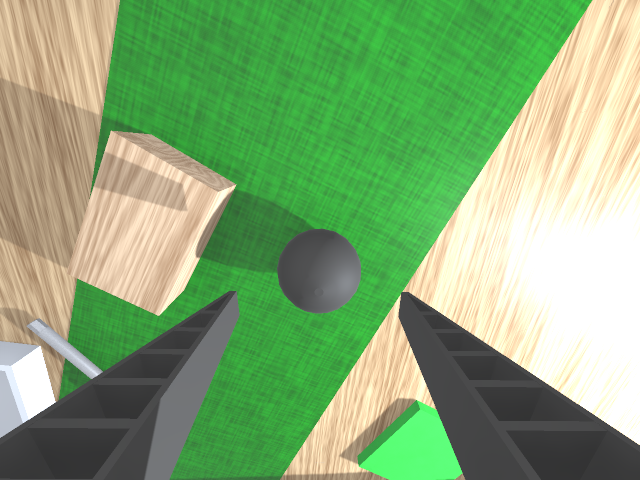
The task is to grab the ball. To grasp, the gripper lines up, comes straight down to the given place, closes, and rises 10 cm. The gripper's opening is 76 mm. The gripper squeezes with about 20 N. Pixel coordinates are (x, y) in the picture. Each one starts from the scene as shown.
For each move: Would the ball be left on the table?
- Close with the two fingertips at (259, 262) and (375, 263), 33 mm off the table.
No
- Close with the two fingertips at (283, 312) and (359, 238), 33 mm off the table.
No
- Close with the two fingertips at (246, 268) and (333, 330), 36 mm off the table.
Yes
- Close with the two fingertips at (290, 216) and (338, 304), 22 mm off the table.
No
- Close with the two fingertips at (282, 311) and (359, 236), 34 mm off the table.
No
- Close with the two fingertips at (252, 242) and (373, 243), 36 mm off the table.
Yes
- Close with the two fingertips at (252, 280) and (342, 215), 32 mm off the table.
Yes
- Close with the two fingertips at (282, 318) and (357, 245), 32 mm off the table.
No
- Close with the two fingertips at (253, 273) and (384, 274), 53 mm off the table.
Yes
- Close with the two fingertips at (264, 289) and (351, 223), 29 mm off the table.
No
